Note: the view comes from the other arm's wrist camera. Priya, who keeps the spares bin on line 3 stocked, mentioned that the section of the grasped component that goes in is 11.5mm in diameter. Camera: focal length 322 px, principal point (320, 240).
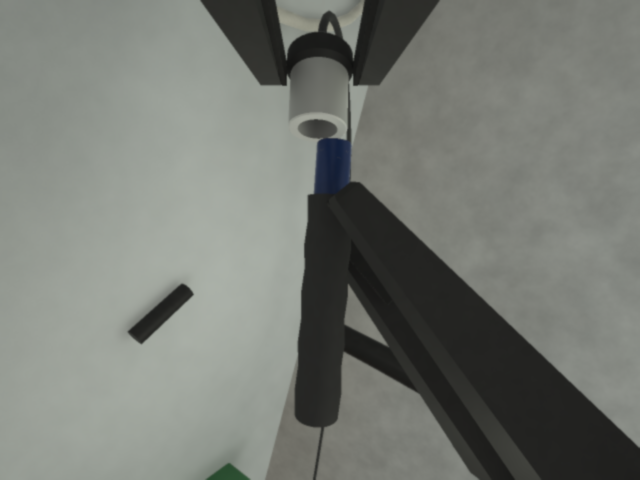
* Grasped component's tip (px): (334, 143)
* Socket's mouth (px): (317, 129)
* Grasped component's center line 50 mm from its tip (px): (324, 295)
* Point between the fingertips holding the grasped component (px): (327, 201)
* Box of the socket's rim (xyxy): [297, 119, 337, 138]
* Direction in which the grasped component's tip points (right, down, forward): [0.07, -1.00, 0.00]
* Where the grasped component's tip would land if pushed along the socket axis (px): (334, 130)
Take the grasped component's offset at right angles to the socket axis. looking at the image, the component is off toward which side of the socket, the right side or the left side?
the right side
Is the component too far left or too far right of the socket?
right
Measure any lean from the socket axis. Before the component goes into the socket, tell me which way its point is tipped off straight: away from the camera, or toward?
Toward
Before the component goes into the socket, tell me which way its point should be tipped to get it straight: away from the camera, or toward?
Away
